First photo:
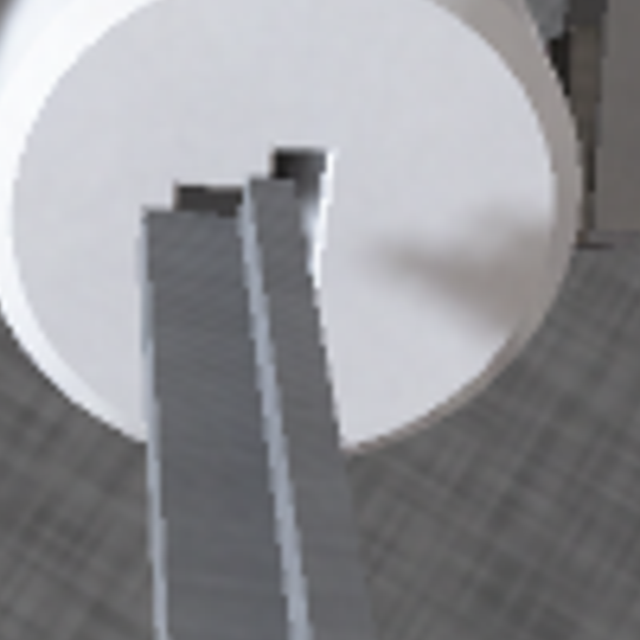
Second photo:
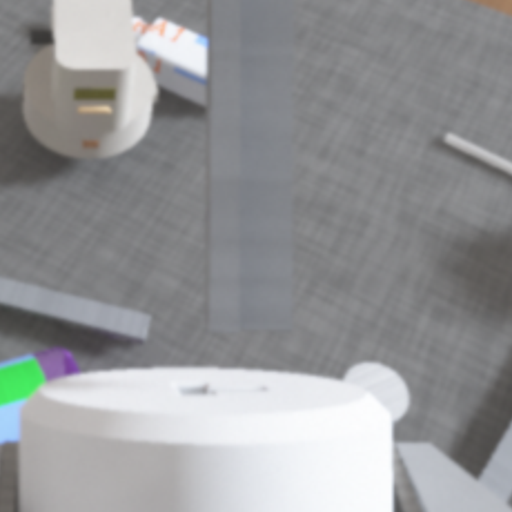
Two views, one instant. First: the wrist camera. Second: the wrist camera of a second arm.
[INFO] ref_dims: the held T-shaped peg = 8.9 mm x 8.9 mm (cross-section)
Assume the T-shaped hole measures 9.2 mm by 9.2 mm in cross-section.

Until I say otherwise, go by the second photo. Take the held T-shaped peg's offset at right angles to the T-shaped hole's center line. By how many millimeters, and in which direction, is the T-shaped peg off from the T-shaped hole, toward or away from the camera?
1 mm toward the camera
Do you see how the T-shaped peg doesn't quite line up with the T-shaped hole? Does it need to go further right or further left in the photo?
It needs to go further left.
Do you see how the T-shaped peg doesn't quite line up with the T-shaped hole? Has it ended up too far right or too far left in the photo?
It's ended up too far right.
